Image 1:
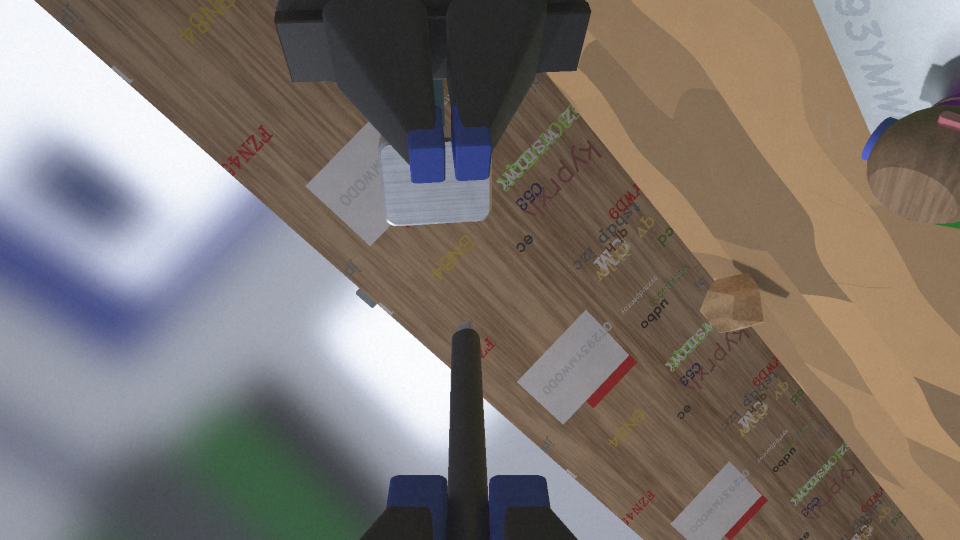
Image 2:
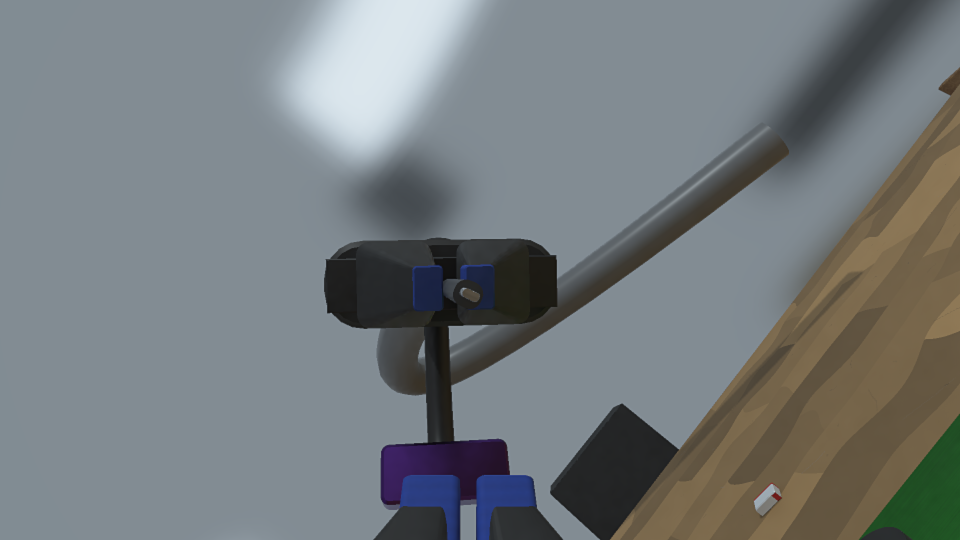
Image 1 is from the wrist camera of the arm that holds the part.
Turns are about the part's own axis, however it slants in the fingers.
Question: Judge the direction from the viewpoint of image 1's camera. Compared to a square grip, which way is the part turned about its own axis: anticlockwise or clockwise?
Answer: anticlockwise
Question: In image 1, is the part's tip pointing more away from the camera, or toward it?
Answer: away
